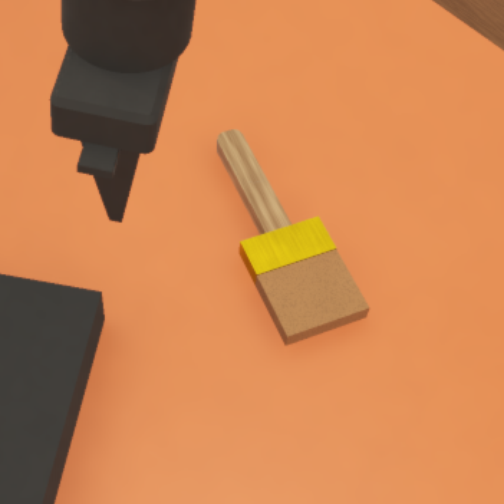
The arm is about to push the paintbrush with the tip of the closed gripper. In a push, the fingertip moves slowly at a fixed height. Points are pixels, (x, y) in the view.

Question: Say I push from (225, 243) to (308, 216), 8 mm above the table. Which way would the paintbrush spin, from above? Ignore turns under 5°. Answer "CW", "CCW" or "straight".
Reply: CW
